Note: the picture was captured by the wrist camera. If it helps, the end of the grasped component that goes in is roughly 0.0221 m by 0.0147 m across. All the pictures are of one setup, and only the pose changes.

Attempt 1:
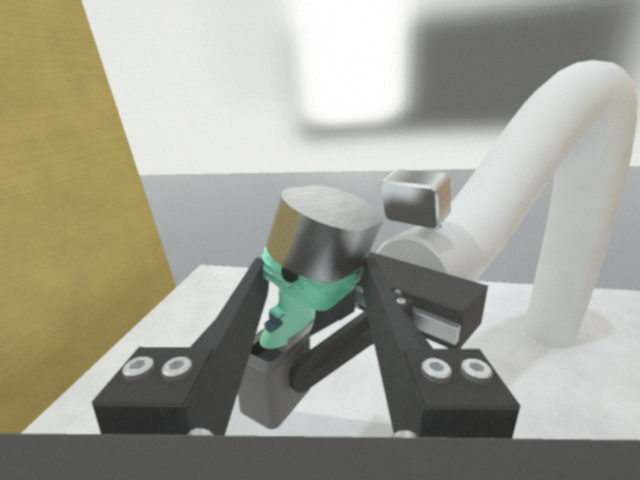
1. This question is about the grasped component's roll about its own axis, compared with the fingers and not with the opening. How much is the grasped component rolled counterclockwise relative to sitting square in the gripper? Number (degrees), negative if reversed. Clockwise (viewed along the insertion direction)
-30.7

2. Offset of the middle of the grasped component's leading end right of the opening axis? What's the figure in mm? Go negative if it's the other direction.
5.9

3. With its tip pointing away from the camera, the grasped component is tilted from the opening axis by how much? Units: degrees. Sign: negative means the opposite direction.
8.8

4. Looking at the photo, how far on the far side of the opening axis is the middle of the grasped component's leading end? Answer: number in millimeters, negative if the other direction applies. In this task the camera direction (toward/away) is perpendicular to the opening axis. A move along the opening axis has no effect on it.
-2.2

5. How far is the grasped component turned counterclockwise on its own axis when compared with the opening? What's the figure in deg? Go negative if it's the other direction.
0.8
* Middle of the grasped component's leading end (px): (285, 338)

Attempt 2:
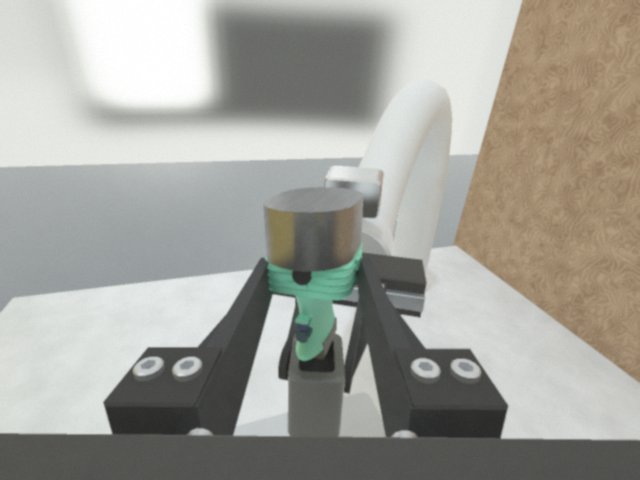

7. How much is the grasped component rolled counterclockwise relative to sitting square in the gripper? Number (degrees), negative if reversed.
-16.3

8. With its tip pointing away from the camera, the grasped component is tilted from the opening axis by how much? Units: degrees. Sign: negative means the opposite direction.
-1.3

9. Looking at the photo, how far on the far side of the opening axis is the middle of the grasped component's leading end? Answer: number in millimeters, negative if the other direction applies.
1.9

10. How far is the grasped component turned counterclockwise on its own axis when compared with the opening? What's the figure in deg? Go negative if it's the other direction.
-16.3
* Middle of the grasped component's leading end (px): (317, 346)

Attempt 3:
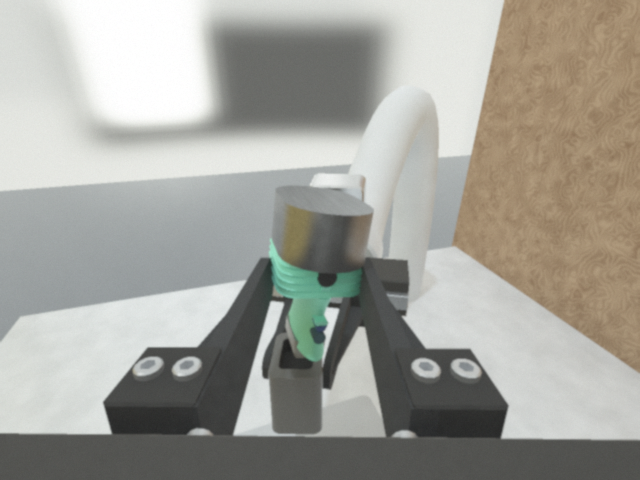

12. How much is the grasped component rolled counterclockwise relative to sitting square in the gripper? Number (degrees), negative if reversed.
16.9

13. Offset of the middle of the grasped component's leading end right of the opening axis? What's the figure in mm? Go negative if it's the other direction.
2.9

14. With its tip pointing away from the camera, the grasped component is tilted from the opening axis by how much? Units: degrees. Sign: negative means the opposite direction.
0.7

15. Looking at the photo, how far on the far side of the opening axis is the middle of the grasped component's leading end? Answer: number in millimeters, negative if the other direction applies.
-5.3

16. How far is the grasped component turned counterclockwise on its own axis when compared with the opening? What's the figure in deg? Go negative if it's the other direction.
16.9
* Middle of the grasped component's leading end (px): (302, 346)

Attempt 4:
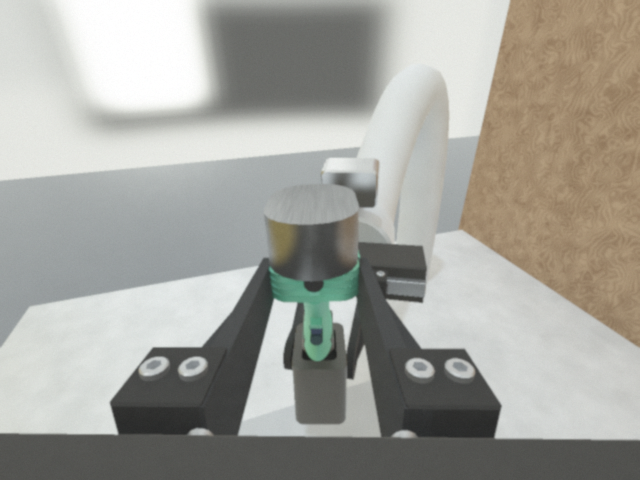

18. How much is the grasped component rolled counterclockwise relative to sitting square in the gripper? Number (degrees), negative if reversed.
0.1

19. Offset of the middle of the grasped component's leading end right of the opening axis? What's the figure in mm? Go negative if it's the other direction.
-0.2

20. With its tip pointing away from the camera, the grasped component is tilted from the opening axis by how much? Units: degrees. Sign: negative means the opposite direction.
3.2

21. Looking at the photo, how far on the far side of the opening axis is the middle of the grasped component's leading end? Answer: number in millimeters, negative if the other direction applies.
0.1

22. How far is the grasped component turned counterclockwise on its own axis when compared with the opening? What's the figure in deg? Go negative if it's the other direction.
0.0
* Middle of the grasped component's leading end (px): (318, 342)

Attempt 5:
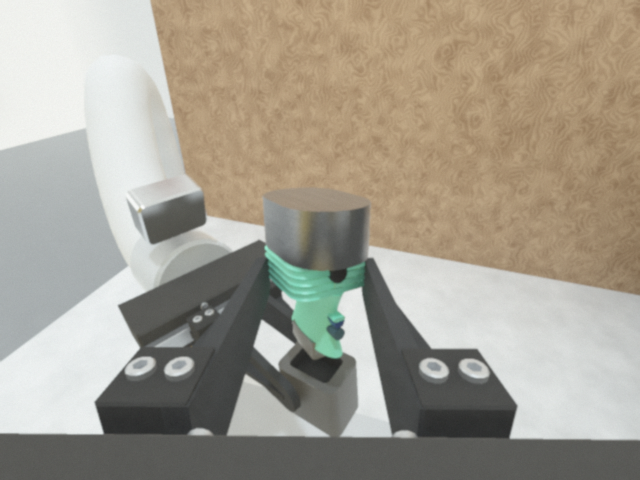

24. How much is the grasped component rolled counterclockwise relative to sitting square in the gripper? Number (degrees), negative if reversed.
30.3

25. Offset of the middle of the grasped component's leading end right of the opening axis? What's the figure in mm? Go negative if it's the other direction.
0.7

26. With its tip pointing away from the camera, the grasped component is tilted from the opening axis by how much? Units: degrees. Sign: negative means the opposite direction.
-9.0

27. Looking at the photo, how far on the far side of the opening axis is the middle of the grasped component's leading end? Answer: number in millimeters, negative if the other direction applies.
-1.8

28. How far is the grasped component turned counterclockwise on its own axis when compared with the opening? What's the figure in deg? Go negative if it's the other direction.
-25.3
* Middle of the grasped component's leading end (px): (315, 346)

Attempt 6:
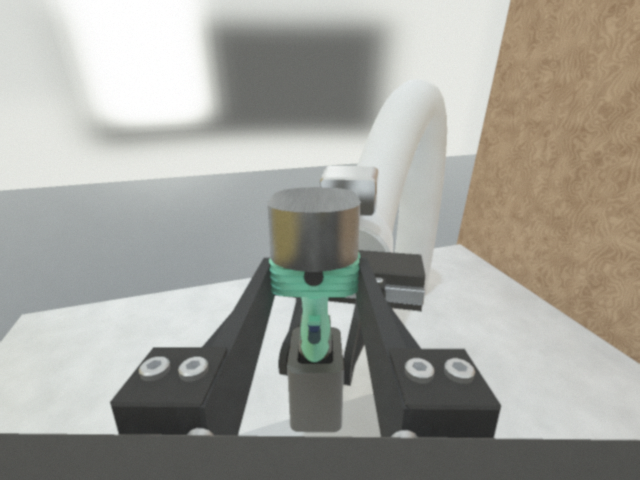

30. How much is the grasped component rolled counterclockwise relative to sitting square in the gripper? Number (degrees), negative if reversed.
0.0

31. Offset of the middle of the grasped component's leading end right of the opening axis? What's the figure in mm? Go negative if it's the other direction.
0.0

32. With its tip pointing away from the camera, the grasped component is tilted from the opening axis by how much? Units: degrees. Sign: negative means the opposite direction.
0.0

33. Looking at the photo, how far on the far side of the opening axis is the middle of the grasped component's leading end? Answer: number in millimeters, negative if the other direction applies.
0.0

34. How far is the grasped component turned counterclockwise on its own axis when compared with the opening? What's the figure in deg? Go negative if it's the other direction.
0.0
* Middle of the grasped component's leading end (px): (315, 346)

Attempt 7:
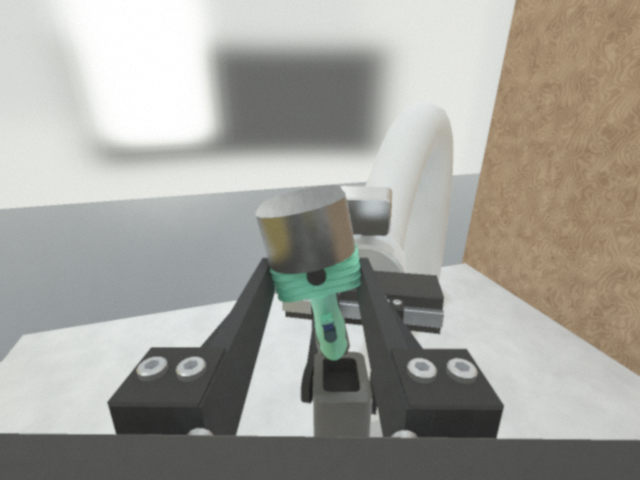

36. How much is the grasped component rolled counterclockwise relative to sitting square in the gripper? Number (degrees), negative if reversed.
4.3

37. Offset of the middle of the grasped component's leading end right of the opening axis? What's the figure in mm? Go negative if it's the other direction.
-3.0

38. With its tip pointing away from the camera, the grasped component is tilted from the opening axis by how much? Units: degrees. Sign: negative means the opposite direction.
3.6

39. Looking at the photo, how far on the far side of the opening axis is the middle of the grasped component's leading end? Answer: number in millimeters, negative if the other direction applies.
7.8

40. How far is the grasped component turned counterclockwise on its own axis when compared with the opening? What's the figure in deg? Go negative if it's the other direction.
4.0
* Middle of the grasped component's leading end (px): (334, 345)

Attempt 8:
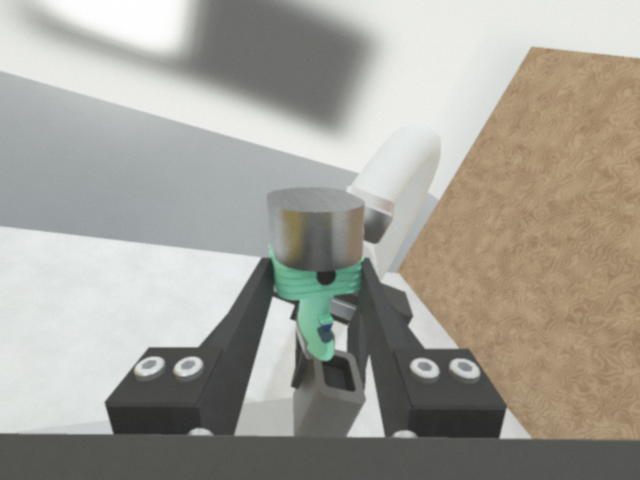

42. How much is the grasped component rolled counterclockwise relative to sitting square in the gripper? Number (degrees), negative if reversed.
16.2

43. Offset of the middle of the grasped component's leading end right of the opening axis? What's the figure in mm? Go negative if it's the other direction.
-15.3

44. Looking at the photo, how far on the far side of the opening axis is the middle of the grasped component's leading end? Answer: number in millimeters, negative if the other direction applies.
-7.9

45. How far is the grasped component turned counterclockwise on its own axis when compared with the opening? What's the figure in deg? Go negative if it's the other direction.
10.0
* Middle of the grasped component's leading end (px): (314, 346)
